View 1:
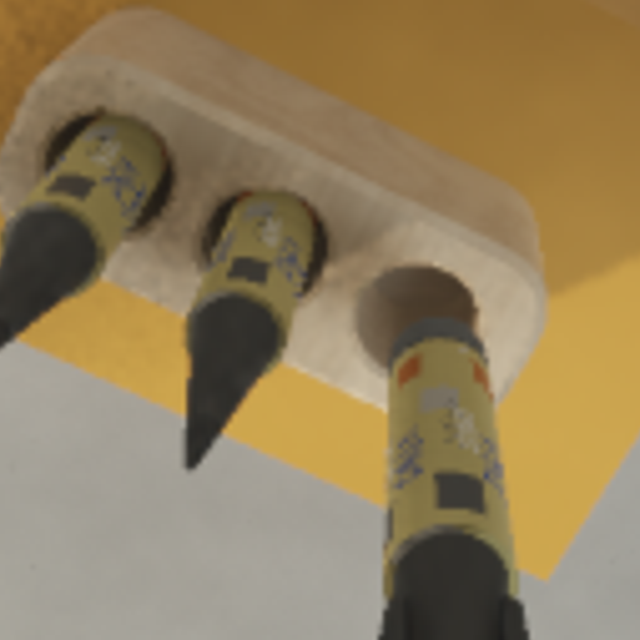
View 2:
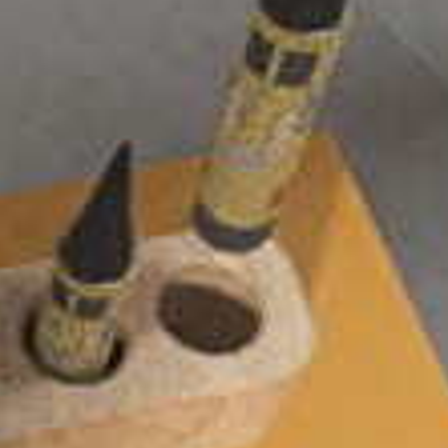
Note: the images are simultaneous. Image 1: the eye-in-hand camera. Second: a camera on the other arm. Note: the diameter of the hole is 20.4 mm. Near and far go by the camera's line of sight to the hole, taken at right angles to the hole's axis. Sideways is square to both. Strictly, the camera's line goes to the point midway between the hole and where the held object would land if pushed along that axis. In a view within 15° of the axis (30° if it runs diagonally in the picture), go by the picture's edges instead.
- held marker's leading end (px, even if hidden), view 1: [438, 360]
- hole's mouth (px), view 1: [416, 324]
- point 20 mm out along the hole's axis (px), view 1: [413, 380]
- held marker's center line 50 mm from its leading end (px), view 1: [448, 533]
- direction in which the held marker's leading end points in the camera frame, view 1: [-0.03, -0.25, 0.97]
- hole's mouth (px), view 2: [210, 305]
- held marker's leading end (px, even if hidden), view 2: [230, 224]
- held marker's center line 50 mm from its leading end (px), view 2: [288, 48]
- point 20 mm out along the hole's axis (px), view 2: [231, 255]
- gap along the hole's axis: 0.0218 m
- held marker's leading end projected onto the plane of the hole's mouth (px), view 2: [208, 280]
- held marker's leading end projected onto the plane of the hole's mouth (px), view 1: [439, 300]

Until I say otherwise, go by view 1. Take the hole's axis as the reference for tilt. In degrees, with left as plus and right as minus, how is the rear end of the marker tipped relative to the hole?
-2°

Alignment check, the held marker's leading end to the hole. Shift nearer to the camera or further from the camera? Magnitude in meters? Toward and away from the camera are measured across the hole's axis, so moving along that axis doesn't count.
further, 0.0044 m

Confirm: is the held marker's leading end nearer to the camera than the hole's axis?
yes

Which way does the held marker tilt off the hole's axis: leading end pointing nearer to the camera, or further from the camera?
further

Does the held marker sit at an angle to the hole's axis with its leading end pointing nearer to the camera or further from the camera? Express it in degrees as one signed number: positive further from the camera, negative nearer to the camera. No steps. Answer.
3

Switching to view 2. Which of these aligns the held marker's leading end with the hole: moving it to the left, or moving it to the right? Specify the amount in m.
right, 0.0024 m
